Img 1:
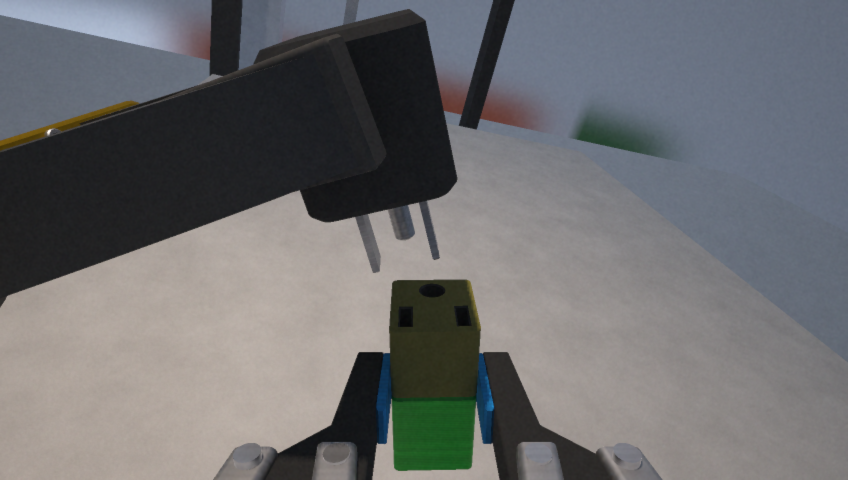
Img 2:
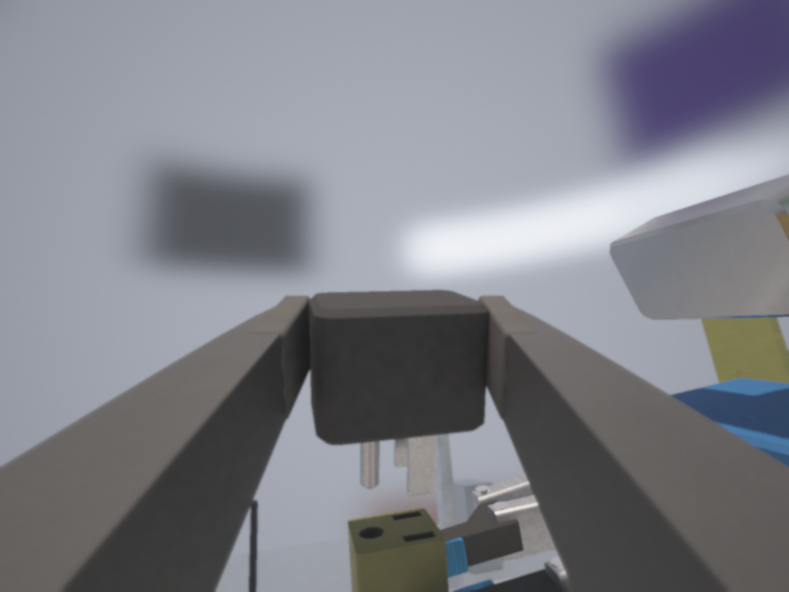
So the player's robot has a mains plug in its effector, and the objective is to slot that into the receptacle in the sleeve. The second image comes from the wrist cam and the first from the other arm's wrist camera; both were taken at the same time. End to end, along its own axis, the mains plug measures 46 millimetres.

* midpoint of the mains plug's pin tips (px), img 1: (406, 248)
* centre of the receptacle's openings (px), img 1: (433, 303)
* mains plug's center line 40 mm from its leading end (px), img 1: (355, 61)
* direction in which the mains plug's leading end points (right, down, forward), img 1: [0.22, 0.87, 0.45]
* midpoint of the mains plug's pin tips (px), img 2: (393, 481)
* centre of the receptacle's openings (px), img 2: (393, 528)
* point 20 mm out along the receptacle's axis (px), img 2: (388, 450)
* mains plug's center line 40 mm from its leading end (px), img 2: (394, 323)
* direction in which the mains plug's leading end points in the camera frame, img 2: [-0.01, 0.99, 0.15]
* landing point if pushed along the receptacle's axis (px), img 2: (396, 540)
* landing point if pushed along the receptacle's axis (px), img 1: (406, 302)
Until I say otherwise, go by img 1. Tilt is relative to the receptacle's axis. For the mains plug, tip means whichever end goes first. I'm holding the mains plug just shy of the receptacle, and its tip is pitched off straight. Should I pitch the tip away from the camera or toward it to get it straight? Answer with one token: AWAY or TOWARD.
TOWARD
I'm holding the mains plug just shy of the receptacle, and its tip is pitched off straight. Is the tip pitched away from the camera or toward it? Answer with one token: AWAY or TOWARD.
AWAY
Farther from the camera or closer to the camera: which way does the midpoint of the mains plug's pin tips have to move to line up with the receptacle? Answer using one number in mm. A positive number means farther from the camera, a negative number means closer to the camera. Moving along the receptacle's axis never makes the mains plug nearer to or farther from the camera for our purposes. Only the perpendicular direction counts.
-0.4
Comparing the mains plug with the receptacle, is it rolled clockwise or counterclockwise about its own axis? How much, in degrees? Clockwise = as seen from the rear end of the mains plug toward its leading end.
counterclockwise, 1 deg
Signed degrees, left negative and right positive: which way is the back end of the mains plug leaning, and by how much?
-13°
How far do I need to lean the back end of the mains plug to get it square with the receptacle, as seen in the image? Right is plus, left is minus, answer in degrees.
13°
